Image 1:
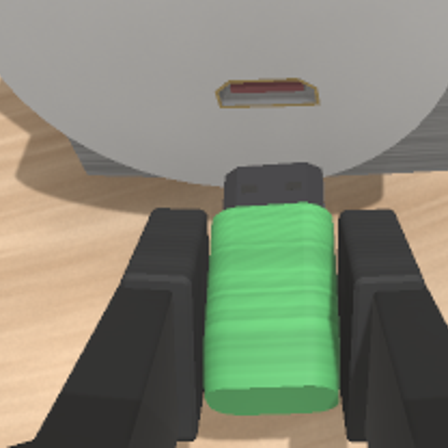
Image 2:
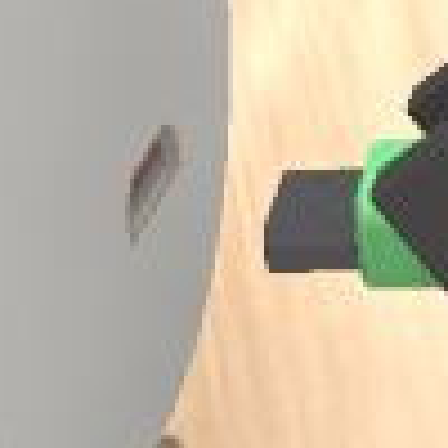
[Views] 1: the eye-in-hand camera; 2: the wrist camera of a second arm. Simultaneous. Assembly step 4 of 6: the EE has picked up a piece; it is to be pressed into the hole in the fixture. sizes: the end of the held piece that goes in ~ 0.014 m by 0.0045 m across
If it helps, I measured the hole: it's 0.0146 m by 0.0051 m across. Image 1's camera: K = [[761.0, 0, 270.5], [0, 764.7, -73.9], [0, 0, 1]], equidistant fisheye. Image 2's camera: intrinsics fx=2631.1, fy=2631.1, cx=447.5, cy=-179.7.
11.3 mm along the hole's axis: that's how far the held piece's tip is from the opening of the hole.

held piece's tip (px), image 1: (273, 172)
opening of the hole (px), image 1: (266, 93)
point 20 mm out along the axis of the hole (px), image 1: (250, 204)
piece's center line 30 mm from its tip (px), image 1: (272, 365)
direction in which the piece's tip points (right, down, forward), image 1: [0.01, -0.57, 0.82]
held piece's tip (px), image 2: (276, 215)
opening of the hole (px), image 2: (152, 176)
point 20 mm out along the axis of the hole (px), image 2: (356, 181)
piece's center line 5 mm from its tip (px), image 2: (328, 214)
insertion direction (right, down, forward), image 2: [-0.98, 0.01, 0.22]
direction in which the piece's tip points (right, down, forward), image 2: [-0.99, 0.04, 0.13]
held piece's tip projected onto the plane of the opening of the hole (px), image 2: (163, 212)
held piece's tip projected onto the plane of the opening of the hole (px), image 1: (280, 113)

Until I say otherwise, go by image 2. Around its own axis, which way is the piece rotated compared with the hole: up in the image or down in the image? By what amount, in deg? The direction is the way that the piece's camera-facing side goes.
up, 1.9 deg

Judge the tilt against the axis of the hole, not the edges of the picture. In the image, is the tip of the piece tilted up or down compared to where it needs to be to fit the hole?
down

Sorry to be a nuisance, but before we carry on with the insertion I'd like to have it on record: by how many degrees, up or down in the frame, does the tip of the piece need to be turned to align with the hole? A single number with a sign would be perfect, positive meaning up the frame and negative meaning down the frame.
+2.9°

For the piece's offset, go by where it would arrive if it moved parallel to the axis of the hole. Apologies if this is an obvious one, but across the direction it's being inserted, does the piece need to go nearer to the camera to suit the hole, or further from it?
nearer

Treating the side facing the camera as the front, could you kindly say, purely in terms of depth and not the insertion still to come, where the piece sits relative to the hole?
Behind it

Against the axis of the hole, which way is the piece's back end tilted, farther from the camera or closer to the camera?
farther

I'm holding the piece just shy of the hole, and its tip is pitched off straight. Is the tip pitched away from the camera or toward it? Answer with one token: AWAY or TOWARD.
TOWARD

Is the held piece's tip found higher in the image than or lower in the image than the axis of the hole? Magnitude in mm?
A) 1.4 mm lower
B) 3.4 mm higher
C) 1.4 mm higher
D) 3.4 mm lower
D

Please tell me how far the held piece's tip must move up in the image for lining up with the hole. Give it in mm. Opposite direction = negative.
3.4

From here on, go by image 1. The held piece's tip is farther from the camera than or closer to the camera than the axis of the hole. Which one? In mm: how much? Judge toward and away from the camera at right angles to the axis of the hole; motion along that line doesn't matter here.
farther, 4.3 mm

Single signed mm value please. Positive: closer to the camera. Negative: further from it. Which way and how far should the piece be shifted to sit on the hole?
4.3
